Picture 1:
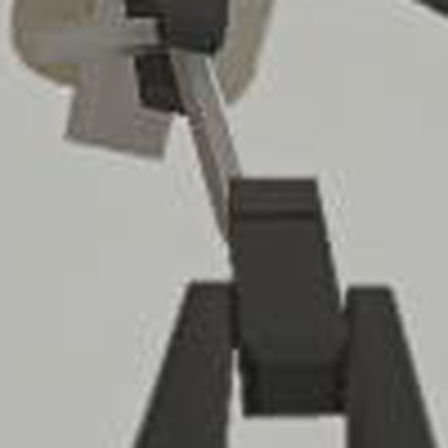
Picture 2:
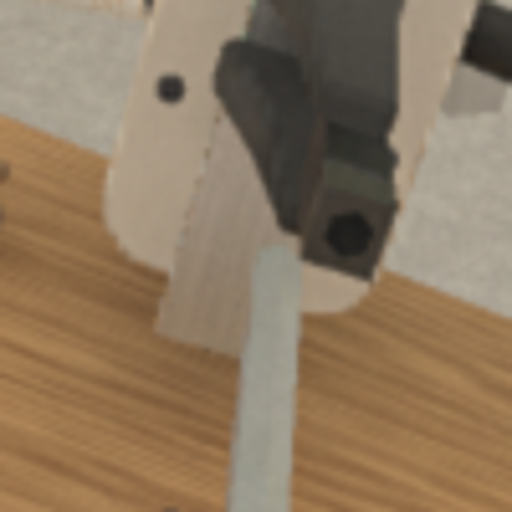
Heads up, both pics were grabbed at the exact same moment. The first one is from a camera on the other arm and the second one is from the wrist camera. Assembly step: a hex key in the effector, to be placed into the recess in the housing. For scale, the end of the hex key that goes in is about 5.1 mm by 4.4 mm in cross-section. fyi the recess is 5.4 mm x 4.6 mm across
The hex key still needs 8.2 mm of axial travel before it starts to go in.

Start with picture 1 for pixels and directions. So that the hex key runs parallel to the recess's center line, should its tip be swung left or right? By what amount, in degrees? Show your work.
Tip at (244, 233)
30 mm back along its center line: (207, 113)
If it were straight, that would be at (231, 114)
The difference has a component of 24.4 px left
At about 8.22 px/mm, that's 24.4 / 8.22 = 3.0 mm
Its rear end leans asin(3.0 / 30) = 6° that way, so its tip points right
So: Left, 6°
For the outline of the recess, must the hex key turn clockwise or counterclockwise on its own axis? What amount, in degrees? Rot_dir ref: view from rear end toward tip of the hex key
Counterclockwise, 1°
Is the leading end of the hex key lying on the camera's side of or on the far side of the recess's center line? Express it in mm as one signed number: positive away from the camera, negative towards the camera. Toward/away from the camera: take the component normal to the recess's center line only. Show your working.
Picture 1: tip at (244, 233), recess at (271, 212)
Picture 2: tip at (276, 265), recess at (349, 234)
Let g be the gap along the axis, d the offset away from picture 1's camera, and s the offset to the right in picture 1
s ≈ -3.0 mm
In picture 1 it looks -1.8 mm out along the axis: 0.48 g - 0.88 d - 0.02 s = -1.8
In picture 2 it looks -7.2 mm across the axis (right is positive): -0.87 d + 0.49 s = -7.2
Solving: g = 8.2 mm, d = 6.6 mm
So: 6.6
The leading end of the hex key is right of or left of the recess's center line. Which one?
Left
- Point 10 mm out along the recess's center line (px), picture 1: (265, 166)
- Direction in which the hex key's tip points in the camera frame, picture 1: [0.19, 0.53, -0.83]
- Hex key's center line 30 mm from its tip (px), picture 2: (262, 438)
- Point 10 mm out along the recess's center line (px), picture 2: (351, 273)
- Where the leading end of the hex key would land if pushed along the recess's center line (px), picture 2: (278, 234)
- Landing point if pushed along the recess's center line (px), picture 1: (248, 273)
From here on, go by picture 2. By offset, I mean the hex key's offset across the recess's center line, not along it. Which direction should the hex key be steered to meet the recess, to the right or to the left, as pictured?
It should be steered to the right.
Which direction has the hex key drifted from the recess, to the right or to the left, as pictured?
It has drifted to the left.
